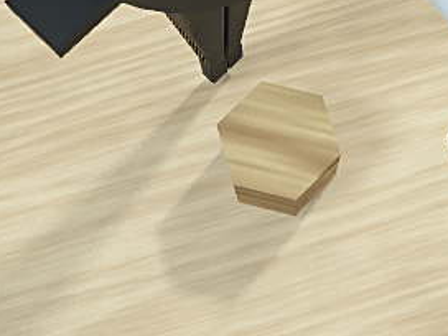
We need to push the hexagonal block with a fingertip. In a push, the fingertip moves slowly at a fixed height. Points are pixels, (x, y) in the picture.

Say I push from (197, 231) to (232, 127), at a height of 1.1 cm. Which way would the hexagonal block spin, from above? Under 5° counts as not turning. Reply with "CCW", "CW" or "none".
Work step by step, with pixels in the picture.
In the picture, it goes mostly up.
The center of mass is at (278, 151).
The push's line passes left of the center of mass.
Pushing up, left of the center of mass, turns it clockwise.
Answer: CW
